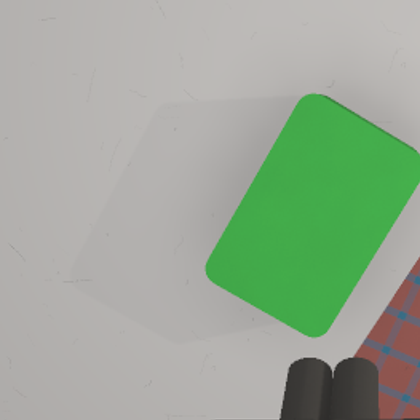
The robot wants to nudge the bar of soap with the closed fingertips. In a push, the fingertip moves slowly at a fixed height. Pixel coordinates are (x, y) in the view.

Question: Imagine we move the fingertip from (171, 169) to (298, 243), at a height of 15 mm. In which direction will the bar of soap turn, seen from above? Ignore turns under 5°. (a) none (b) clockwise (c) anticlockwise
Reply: c
